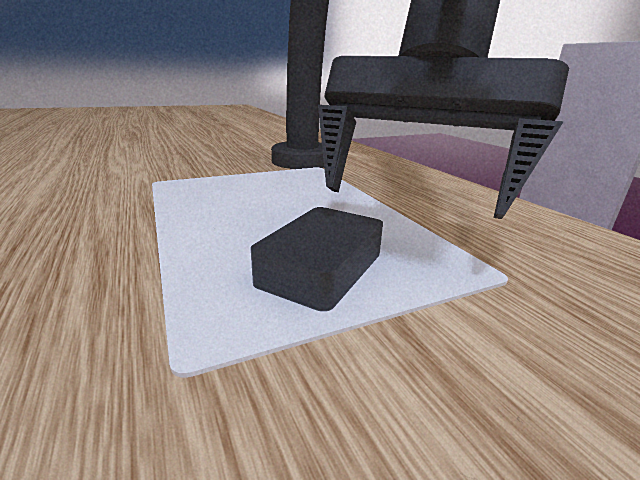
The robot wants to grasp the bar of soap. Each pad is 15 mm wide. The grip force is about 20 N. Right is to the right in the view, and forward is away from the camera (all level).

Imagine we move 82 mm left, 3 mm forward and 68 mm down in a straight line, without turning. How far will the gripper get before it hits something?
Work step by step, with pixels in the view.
Path of the gripper's tip: (408, 201) to (283, 285)
Height above the table: 48 mm to -20 mm
After 30 mm, a finger hits the bar of soap at (302, 215).
Answer: About 30 mm
